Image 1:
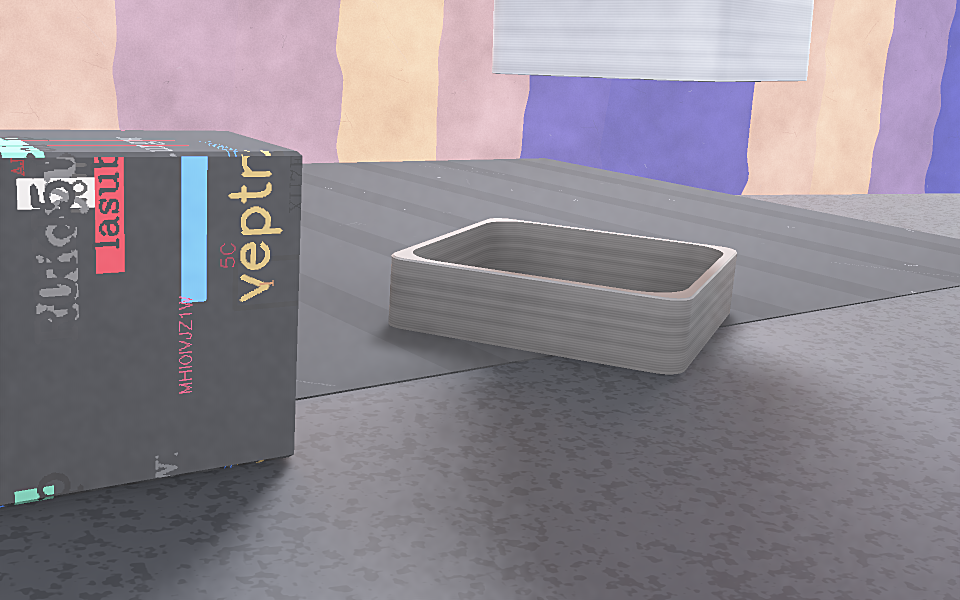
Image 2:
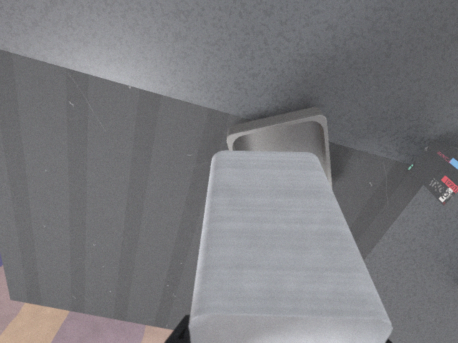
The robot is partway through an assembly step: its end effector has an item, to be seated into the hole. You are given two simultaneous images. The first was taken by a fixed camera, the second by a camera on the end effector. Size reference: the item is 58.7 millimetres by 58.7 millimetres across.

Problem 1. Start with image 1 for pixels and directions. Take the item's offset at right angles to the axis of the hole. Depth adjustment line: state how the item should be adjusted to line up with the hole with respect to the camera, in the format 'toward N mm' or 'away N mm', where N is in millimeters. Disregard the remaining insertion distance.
toward 12.4 mm
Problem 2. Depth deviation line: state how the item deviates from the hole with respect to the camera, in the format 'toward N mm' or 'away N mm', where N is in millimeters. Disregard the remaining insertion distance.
away 12.4 mm
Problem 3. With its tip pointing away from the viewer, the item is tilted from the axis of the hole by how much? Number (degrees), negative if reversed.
-1
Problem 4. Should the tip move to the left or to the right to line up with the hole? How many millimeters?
14.0 mm left
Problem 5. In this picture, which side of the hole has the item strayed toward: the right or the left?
It has strayed toward the right.
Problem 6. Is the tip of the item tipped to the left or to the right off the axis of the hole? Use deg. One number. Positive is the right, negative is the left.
+2
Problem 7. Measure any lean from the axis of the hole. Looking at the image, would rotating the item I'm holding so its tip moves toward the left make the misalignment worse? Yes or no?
No
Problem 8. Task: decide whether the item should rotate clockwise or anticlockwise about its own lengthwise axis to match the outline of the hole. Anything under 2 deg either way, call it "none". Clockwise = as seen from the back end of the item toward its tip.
Anticlockwise
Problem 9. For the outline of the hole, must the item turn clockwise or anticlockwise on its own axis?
Anticlockwise
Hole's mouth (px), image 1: [575, 251]
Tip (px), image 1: [651, 77]
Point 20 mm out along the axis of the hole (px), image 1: [582, 168]
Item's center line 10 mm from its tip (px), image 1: [654, 34]
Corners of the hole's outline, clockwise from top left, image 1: [398, 255], [498, 218], [729, 249], [679, 297]
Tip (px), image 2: [261, 194]
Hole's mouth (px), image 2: [282, 167]
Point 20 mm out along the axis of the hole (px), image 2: [285, 183]
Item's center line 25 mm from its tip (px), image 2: [265, 224]
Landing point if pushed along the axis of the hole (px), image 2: [258, 159]
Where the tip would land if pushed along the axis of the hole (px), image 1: [634, 247]
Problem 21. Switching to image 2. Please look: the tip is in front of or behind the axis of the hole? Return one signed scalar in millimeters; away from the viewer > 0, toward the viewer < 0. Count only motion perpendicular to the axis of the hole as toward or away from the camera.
-10.1
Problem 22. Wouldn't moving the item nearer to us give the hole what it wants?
No
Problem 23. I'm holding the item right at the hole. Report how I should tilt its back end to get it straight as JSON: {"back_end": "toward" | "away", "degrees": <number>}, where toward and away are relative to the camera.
{"back_end": "toward", "degrees": 3}
